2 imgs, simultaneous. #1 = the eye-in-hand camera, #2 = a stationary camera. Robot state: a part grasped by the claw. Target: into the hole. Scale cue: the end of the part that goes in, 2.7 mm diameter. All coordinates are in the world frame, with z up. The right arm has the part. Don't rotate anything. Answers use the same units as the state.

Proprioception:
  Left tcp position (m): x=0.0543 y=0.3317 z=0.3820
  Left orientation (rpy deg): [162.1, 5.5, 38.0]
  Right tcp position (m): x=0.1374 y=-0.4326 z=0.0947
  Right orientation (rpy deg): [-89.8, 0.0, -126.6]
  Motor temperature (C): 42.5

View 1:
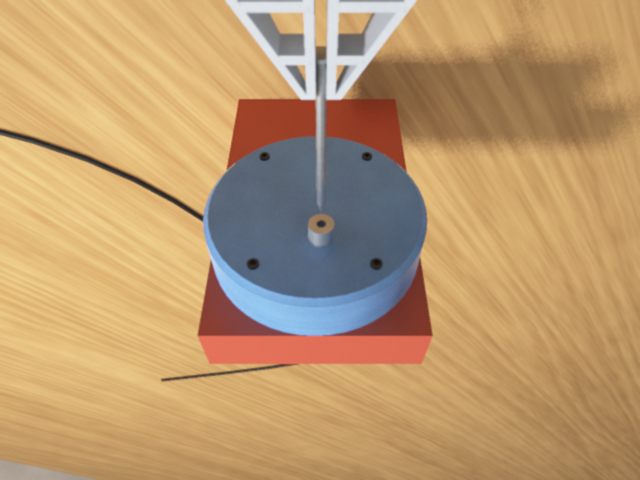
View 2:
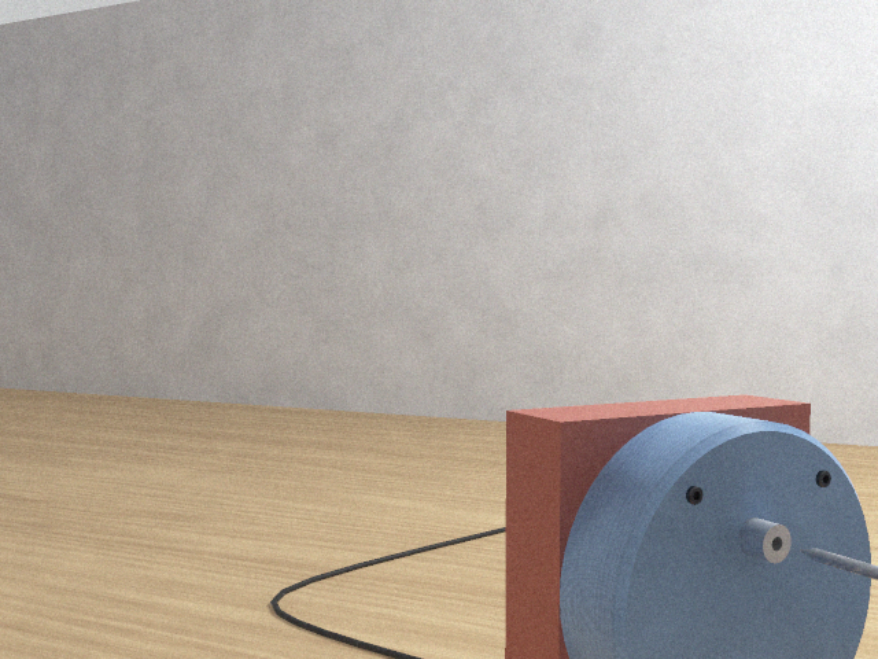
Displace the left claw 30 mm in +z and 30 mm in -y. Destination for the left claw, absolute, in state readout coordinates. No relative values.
x=0.0543 y=0.3017 z=0.4120
